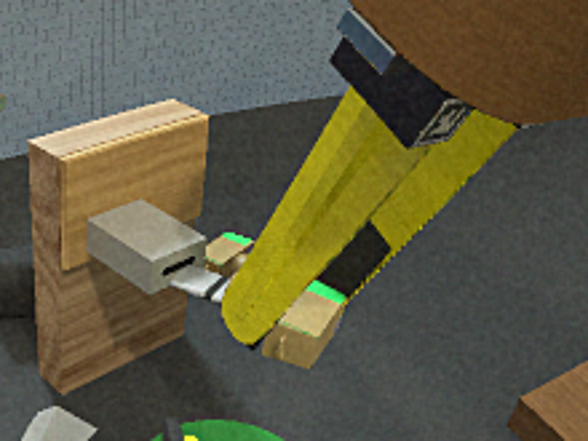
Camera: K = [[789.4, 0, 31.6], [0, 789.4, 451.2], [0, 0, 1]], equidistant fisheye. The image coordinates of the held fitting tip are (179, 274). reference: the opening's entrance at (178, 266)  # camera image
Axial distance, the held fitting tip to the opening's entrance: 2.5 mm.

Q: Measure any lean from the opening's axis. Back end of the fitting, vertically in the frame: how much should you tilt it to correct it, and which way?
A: 12.9°, down

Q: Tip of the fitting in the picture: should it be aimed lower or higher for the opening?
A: higher

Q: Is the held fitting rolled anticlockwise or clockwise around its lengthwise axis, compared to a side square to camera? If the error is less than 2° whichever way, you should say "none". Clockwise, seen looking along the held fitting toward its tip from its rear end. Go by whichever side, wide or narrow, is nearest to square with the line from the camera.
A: anticlockwise

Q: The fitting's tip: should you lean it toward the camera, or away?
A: away

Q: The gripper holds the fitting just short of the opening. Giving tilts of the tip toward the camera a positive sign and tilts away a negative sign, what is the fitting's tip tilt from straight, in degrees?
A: +13.8°

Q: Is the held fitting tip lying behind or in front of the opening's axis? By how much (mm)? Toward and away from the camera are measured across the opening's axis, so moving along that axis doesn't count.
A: in front, 0.2 mm
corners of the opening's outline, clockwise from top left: (162, 269), (194, 255), (194, 263), (162, 277)
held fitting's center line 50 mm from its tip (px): (312, 325)
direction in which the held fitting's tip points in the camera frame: [-0.80, -0.40, 0.44]
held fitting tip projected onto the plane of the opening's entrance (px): (174, 271)
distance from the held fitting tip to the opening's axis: 2.4 mm
